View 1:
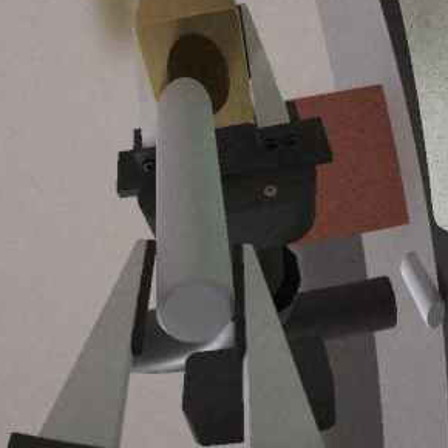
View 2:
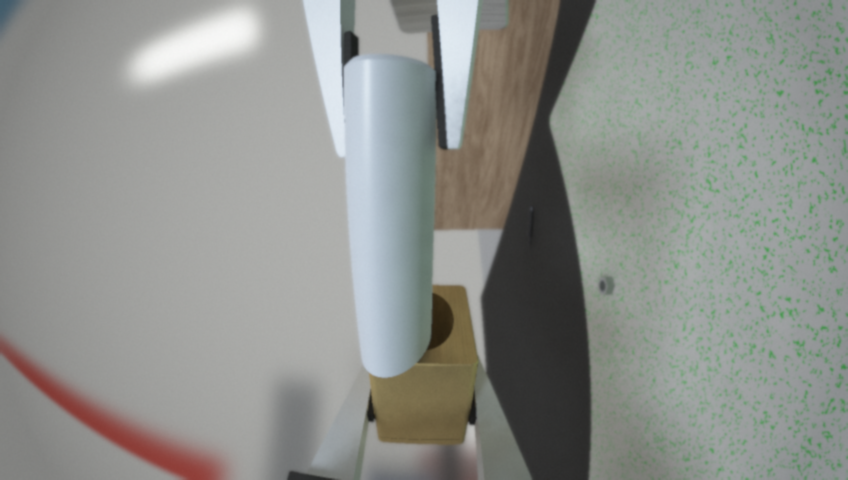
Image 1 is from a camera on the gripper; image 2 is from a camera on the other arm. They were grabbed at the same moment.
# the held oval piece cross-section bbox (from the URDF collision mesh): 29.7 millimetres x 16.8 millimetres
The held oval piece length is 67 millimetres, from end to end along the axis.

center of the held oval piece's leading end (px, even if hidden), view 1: (184, 114)
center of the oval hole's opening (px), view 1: (198, 77)
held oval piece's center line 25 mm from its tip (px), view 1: (187, 174)
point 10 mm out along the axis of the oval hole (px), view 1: (201, 99)
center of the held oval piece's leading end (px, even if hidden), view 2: (397, 342)
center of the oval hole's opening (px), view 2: (424, 317)
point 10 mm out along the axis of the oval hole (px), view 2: (425, 288)
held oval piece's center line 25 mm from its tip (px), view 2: (395, 257)
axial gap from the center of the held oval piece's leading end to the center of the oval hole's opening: 0.1 mm
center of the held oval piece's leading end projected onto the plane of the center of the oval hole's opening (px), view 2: (397, 342)
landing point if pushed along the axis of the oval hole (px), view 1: (184, 114)
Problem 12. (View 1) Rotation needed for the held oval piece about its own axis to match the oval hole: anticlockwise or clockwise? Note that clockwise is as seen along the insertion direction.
anticlockwise
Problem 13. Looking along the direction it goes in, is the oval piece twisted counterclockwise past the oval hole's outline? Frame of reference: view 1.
No.
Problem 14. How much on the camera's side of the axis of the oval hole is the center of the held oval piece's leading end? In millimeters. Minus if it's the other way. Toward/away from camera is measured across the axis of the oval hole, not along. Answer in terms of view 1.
-13.3
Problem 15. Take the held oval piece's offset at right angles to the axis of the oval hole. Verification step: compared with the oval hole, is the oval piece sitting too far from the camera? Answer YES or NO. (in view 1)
YES
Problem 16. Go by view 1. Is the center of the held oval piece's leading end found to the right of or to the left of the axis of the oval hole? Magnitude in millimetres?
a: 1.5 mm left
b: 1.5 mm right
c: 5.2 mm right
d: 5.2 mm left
d
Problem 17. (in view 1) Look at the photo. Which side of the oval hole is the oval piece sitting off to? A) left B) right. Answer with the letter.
A
